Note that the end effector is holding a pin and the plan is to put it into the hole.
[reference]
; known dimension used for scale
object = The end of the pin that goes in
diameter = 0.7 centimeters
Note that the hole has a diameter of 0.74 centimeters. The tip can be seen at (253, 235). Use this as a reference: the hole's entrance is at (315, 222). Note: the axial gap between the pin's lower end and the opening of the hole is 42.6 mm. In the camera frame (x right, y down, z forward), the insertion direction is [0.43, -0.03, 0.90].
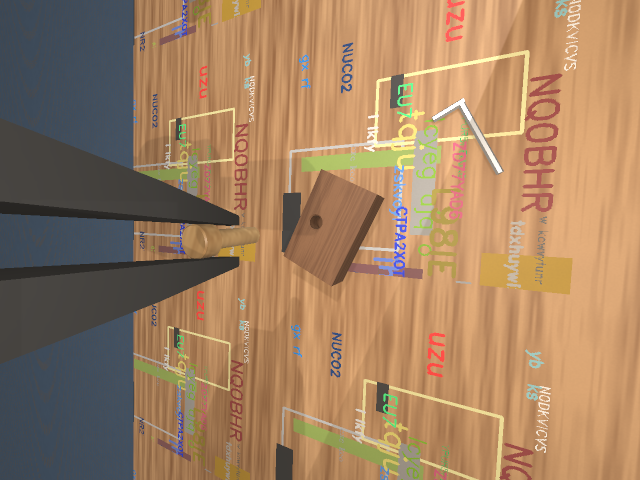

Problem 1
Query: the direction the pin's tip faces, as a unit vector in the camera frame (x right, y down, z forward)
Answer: [0.43, -0.09, 0.90]

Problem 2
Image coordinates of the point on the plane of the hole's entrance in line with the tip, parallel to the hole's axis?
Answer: (301, 234)

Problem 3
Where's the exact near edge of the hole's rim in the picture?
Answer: (321, 222)

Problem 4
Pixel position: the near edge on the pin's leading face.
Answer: (259, 235)

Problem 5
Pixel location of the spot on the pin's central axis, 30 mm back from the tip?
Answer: (193, 242)

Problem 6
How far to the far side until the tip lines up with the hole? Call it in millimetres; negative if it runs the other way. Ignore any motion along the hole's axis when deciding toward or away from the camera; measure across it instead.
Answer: -8.3

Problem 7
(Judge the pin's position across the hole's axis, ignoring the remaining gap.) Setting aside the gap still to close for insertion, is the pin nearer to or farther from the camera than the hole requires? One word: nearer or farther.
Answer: farther

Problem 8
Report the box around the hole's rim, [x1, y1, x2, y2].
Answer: [309, 215, 321, 229]
